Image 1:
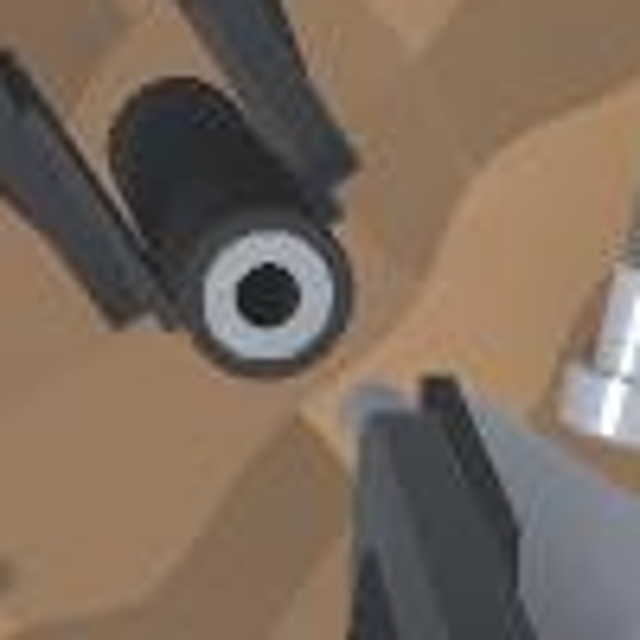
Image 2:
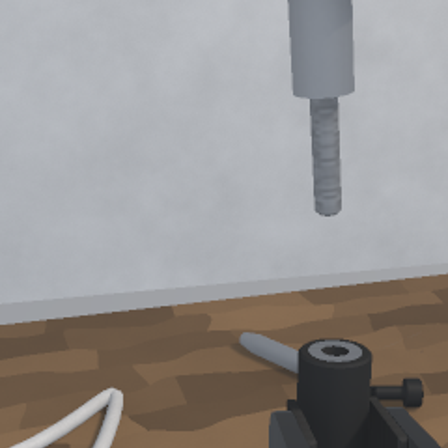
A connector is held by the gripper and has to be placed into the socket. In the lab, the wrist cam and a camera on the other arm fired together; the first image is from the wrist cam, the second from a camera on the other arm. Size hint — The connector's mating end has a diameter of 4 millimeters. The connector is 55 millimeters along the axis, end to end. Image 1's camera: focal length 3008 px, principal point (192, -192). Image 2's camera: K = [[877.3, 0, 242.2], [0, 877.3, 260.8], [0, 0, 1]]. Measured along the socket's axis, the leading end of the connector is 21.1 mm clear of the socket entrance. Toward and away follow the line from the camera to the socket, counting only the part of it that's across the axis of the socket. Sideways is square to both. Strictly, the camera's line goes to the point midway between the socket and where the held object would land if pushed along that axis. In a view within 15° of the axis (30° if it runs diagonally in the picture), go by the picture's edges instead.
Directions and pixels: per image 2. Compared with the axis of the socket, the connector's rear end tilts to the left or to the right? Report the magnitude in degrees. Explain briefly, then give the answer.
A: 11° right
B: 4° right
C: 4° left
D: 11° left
Tip at (328, 213)
20 mm back along its center line: (323, 77)
If it were straight, that would be at (333, 75)
The difference has a component of 10.5 px to the left
At about 7.16 px/mm, that's 10.5 / 7.16 = 1.5 mm
Its rear end leans asin(1.5 / 20) = 4° that way, so its tip points to the right
So: C
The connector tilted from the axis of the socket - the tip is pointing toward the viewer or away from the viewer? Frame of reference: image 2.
away
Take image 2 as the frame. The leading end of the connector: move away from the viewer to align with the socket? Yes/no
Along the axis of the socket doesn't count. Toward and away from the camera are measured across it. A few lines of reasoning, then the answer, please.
Image 2: tip at (328, 213), socket at (335, 351)
Image 1: tip at (370, 414), socket at (267, 296)
Let g be the gap along the axis, d the offset away from image 2's camera, and s the offset to the right in image 2
s ≈ -1.9 mm
In image 2 it looks 20.2 mm out along the axis: 0.93 g + 0.38 d = 20.2
In image 1 it looks 8.6 mm out along the axis: 0.31 g + 0.94 d - 0.15 s = 8.6
Solving: g = 20.9 mm, d = 1.9 mm
So: no
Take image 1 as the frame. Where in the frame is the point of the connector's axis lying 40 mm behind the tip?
(576, 580)
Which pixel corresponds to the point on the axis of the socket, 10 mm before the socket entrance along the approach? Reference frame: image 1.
(294, 340)
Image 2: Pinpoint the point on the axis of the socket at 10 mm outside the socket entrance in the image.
(337, 288)
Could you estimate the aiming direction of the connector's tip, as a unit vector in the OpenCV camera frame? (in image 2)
[0.07, 0.92, 0.38]
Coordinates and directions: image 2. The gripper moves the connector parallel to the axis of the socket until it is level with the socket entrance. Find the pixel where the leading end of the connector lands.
(323, 345)
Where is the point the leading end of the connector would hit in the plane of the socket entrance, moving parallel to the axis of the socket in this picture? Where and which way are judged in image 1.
(305, 311)
